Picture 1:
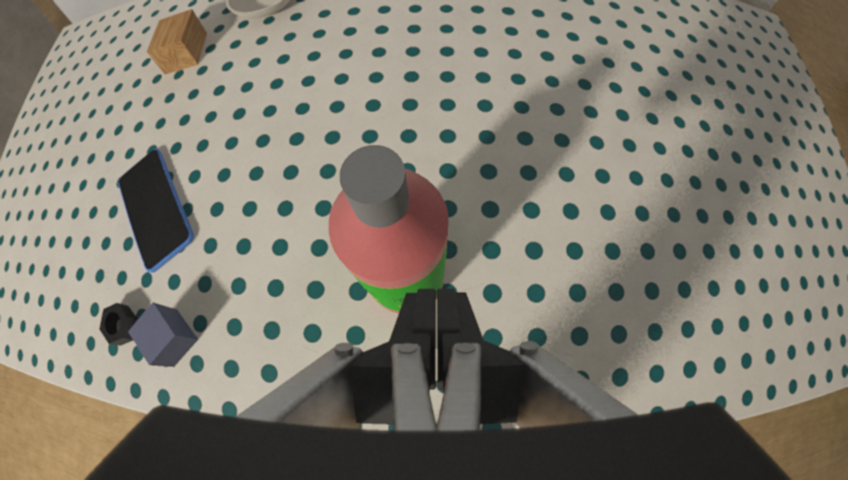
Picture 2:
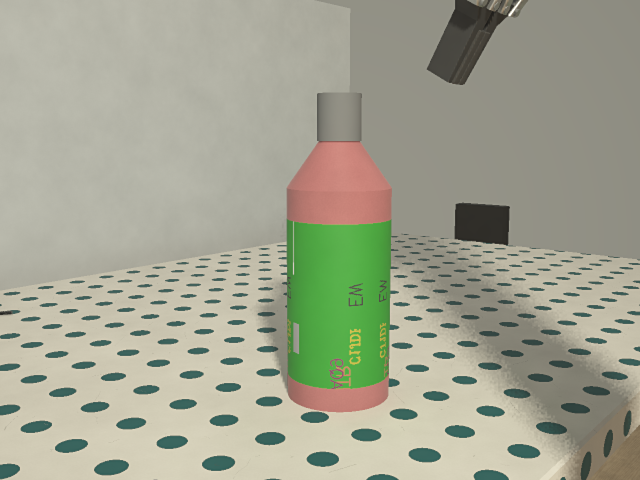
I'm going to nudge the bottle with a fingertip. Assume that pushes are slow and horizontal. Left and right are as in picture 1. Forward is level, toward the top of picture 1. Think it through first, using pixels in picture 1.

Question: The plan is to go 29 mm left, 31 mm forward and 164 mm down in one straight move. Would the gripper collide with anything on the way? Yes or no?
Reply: Path of the gripper's tip: (436, 314) to (398, 301)
Height above the table: 205 mm to 41 mm
After 100 mm, a finger hits the bottle at (397, 289).
Answer: Yes
